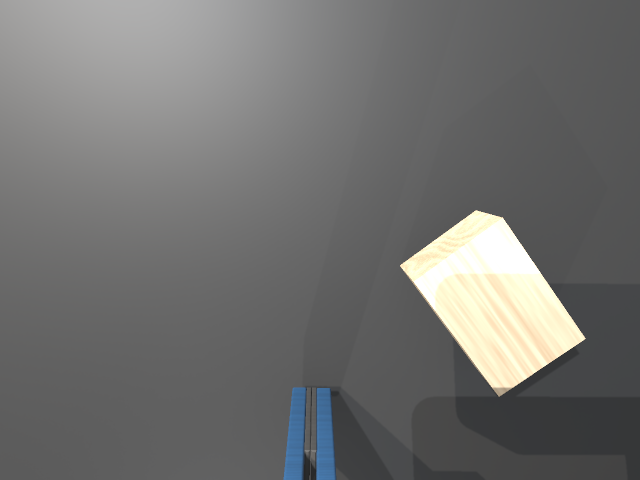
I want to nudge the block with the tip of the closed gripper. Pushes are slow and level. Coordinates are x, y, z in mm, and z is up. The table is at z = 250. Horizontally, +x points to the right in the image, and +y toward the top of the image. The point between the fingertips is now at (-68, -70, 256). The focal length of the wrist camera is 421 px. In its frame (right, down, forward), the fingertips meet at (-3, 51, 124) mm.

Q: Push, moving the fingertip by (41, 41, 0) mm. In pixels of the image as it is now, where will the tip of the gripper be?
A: (458, 276)

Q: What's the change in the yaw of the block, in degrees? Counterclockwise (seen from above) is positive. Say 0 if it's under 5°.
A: -39

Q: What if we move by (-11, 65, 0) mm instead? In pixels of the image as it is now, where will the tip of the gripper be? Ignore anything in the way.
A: (270, 191)
